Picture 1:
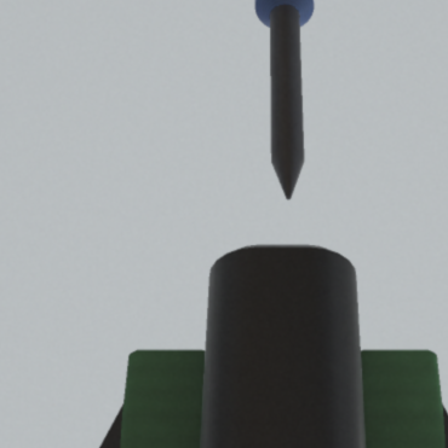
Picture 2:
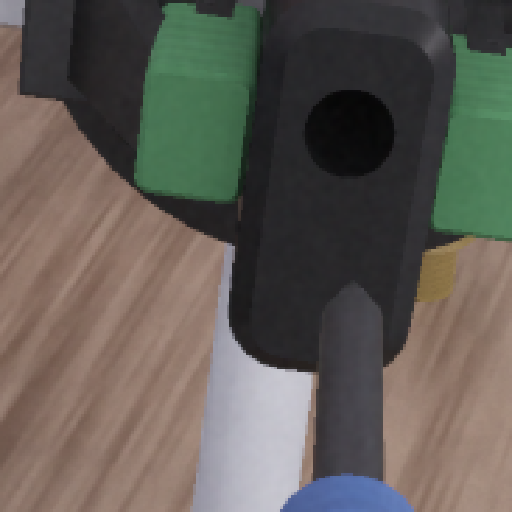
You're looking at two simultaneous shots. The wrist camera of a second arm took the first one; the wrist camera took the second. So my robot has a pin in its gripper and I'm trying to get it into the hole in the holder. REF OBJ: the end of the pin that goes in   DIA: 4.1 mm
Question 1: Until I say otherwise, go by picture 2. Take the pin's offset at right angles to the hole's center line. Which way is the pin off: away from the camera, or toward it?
away
